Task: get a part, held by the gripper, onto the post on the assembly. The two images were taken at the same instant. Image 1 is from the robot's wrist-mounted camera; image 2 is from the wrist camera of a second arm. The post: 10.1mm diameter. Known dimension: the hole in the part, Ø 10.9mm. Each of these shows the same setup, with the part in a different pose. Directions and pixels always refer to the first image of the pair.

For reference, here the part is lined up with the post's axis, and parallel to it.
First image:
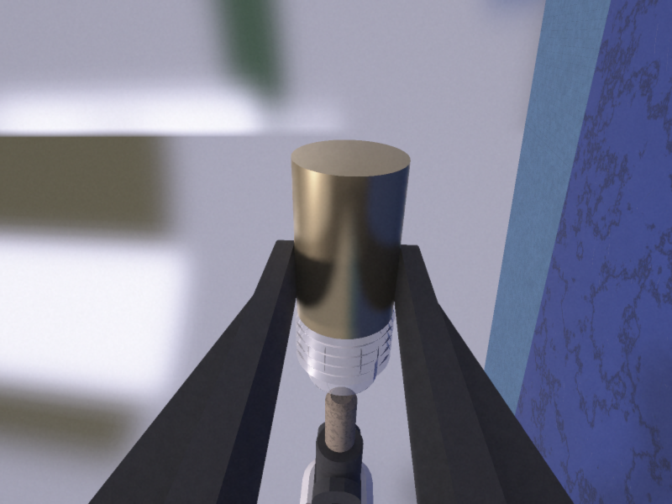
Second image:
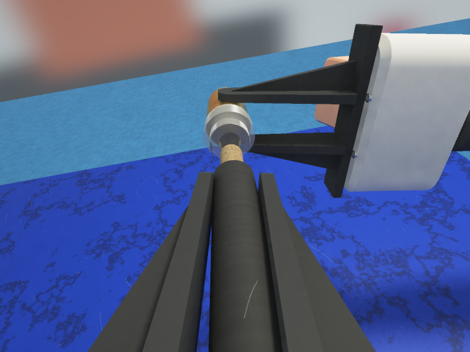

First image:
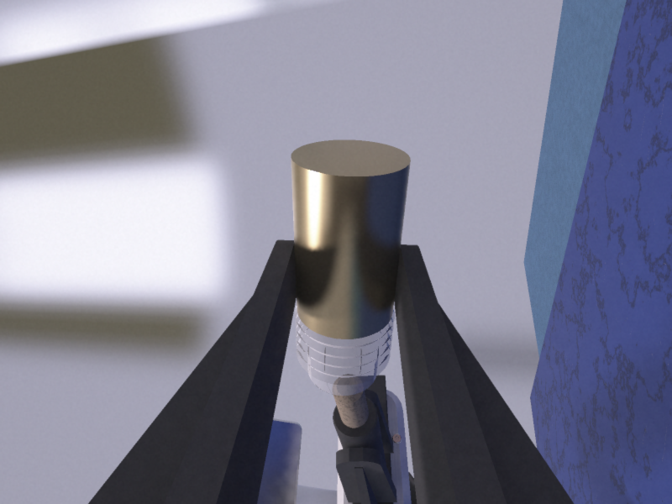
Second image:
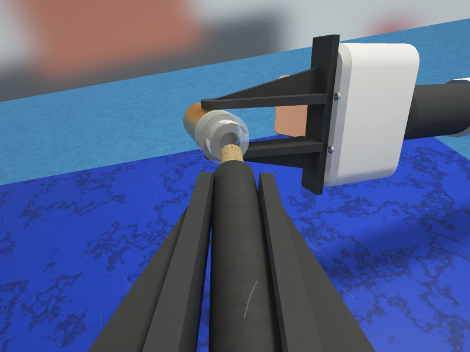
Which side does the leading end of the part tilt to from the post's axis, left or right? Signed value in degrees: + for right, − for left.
-12

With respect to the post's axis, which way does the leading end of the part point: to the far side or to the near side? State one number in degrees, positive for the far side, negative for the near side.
-13
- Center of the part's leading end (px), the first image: (342,368)
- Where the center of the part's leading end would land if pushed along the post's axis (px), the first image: (347,386)
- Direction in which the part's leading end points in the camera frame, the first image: [-0.02, 0.85, 0.53]

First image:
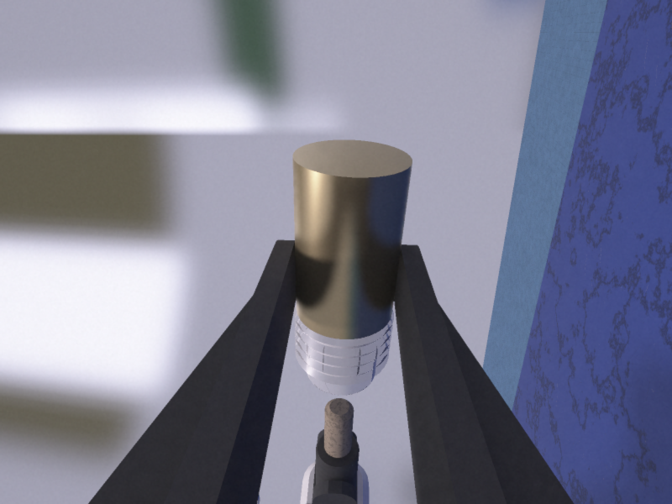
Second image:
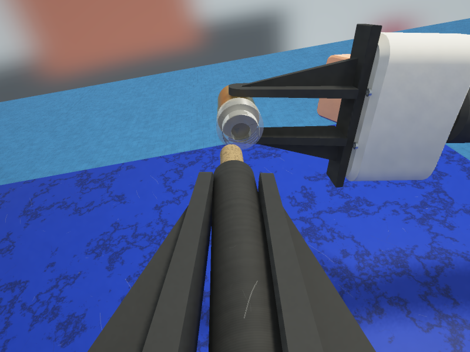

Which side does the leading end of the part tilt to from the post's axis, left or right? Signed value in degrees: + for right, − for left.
-1

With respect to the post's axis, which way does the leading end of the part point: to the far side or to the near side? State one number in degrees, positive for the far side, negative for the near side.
0
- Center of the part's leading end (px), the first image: (340,368)
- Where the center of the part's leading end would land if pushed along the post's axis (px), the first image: (338,423)
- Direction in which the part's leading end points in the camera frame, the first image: [-0.04, 0.85, 0.53]

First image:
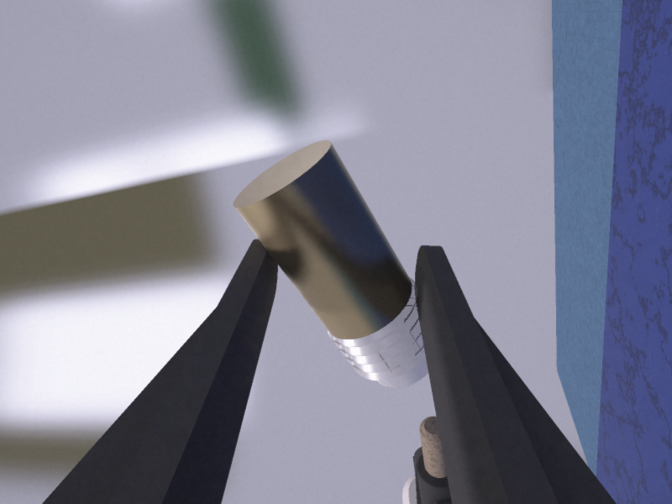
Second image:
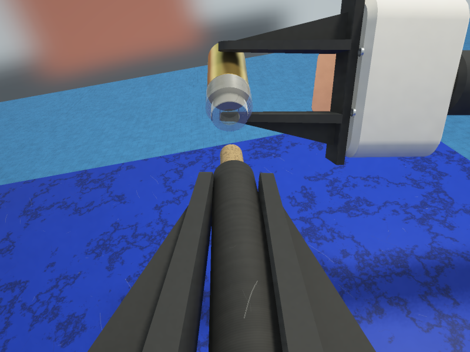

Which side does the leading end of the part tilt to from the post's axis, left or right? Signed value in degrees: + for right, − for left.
19
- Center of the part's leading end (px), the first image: (405,359)
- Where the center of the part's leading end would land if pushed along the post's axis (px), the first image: (415,429)
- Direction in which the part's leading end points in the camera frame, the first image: [0.50, 0.75, 0.44]
